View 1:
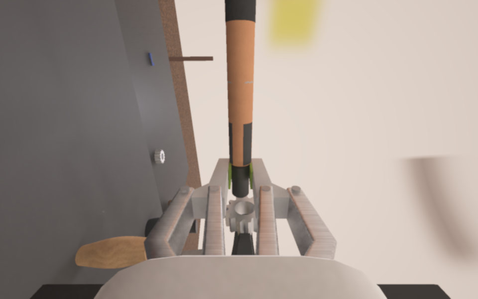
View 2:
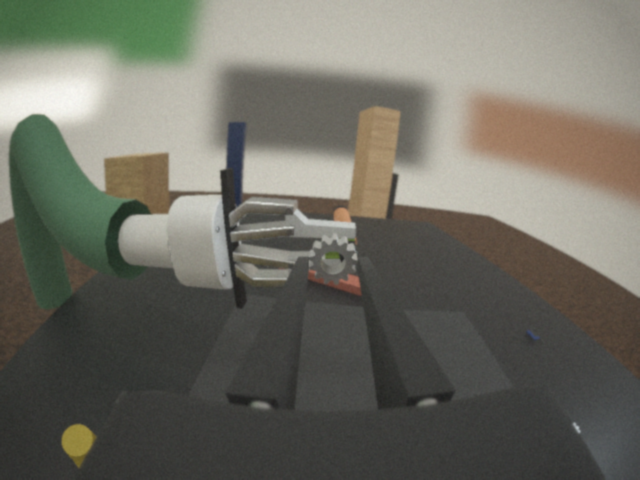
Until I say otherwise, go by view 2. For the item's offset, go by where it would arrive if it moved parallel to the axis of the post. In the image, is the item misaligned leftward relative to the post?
Yes
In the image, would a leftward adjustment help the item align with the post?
No
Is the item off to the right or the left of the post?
It's off to the left.
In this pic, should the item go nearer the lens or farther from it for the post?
Farther
